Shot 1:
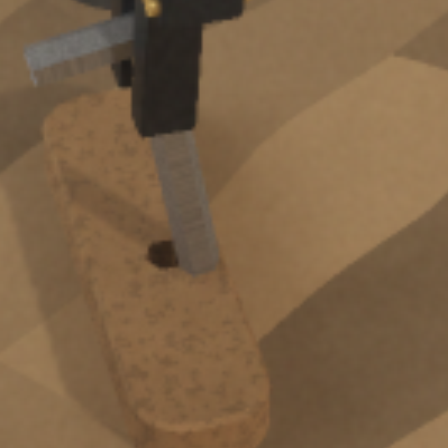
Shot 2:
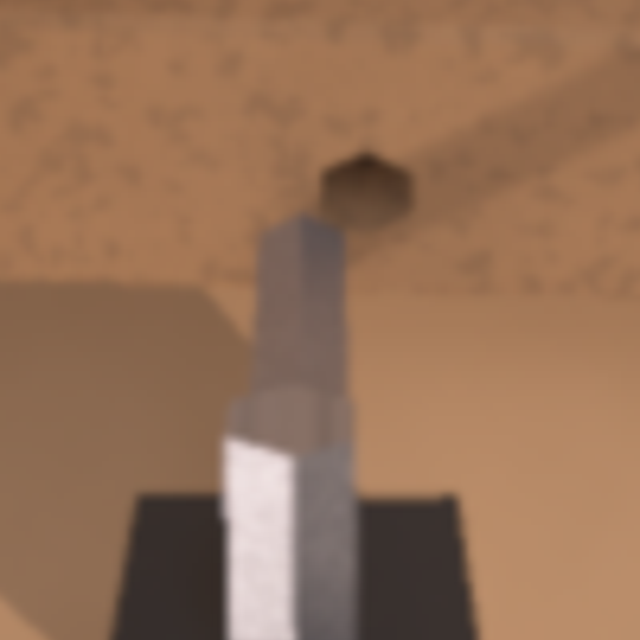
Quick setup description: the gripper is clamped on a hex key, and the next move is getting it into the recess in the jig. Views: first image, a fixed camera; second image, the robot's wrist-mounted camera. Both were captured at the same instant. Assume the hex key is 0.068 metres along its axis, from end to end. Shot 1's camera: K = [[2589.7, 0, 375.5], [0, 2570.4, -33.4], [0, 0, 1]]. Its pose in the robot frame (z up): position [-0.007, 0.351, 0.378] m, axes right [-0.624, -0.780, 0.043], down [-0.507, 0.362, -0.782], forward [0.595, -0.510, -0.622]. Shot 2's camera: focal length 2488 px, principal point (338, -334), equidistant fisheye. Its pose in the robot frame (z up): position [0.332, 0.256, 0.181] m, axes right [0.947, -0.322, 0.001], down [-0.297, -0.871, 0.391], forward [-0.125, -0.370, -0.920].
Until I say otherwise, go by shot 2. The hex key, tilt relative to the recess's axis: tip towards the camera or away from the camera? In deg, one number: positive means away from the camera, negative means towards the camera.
9

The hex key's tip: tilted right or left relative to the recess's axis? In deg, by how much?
0°

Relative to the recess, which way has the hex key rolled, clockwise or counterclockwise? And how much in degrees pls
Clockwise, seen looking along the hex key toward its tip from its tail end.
Counterclockwise, 2°

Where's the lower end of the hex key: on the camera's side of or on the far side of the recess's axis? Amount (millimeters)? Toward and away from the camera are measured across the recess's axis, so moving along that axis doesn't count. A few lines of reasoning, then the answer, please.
Shot 2: tip at (302, 253), recess at (365, 194)
Shot 1: tip at (200, 262), recess at (166, 254)
Let g be the gap along the axis, d the offset away from shot 2's camera, and s the offset to the right in shot 2
s ≈ -5.3 mm
In shot 2 it looks 4.9 mm out along the axis: 0.58 g + 0.82 d + 0.02 s = 4.9
In shot 1 it looks 6.6 mm across the axis (right is positive): 0.96 d - 0.27 s = 6.6
Solving: g = 1.0 mm, d = 5.4 mm
So: Far side, 5.4 mm

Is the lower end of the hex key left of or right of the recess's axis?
Left
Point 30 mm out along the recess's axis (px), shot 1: (165, 143)
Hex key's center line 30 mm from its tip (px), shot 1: (176, 157)
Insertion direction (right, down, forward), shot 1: [-0.04, 0.78, 0.62]
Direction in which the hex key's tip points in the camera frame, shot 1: [0.11, 0.75, 0.66]
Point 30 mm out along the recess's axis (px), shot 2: (369, 428)
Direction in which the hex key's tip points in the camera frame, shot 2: [-0.01, -0.24, 0.97]
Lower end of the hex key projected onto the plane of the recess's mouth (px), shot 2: (302, 245)
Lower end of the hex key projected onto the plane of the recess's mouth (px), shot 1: (200, 266)

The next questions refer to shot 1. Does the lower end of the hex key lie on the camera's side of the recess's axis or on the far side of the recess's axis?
Camera's side
